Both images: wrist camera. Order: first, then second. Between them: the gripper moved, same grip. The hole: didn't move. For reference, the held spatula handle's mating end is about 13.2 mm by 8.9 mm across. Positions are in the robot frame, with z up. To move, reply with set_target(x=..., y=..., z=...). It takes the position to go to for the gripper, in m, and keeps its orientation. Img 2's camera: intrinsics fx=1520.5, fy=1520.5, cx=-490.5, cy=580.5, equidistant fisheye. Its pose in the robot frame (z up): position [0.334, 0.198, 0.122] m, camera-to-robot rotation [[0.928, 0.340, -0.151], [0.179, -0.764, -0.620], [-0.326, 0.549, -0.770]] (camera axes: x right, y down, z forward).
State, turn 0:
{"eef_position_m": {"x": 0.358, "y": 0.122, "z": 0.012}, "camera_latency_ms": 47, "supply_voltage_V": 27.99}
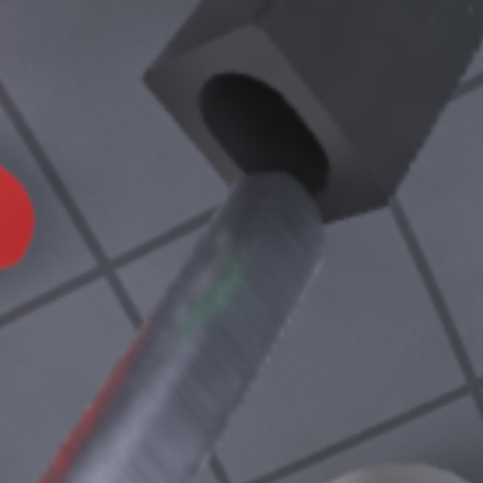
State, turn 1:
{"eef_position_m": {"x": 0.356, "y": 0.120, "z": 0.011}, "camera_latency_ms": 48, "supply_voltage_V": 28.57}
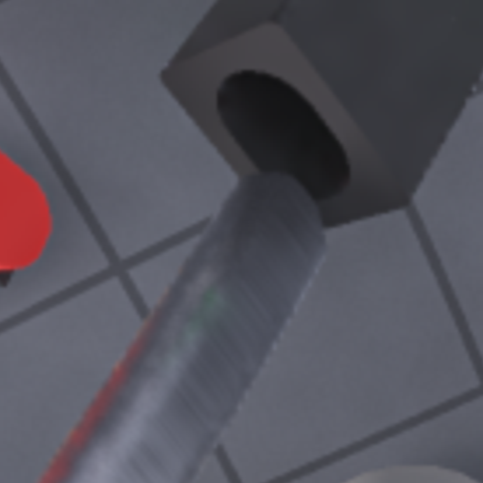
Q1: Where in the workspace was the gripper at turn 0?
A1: {"x": 0.358, "y": 0.122, "z": 0.012}
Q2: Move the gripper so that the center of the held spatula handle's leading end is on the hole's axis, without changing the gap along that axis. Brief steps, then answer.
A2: Now at {"x": 0.356, "y": 0.120, "z": 0.011}
Move by {"x": -0.005, "y": 0.006, "z": 0.003}
x: 0.356 - 0.005 = 0.351
y: 0.120 + 0.006 = 0.126
z: 0.011 + 0.003 = 0.014
=> set_target(x=0.351, y=0.126, z=0.014)
